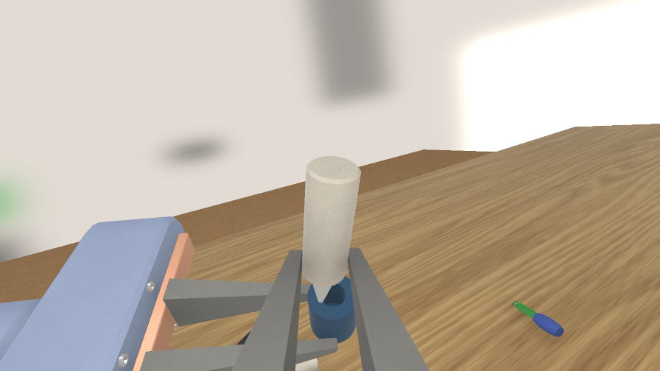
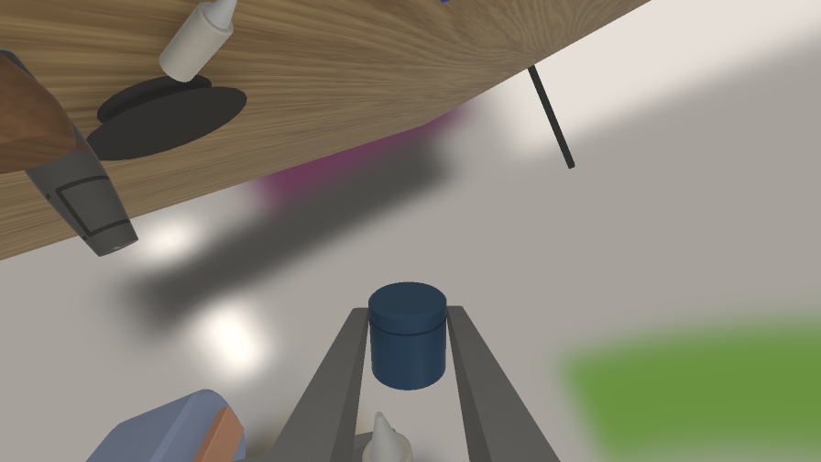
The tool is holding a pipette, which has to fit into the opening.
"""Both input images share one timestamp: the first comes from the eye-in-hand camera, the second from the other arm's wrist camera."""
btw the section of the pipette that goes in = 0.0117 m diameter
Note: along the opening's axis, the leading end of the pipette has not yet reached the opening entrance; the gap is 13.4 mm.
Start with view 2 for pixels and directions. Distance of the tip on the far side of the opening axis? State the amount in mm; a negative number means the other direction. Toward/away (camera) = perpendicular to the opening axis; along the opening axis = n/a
-6.2

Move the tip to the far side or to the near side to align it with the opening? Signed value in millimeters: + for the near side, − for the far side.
-6.2

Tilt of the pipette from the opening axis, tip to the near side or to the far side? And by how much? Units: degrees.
near side, 6°

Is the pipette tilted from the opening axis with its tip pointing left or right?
left
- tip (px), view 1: [320, 300]
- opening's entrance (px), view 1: [332, 294]
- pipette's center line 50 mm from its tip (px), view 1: [330, 203]
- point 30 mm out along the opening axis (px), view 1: [332, 254]
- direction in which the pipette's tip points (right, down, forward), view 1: [-0.08, 0.85, 0.52]
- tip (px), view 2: [378, 414]
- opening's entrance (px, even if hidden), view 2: [408, 365]
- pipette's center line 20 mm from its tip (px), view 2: [387, 456]
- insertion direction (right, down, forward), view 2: [-0.01, -0.96, -0.29]
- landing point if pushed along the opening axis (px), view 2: [377, 379]
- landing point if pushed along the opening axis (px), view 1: [321, 316]

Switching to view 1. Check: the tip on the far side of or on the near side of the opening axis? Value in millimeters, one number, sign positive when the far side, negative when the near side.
-10.7

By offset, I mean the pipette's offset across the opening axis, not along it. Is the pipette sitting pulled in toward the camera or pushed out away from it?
Pulled in toward the camera, 10.7 mm.
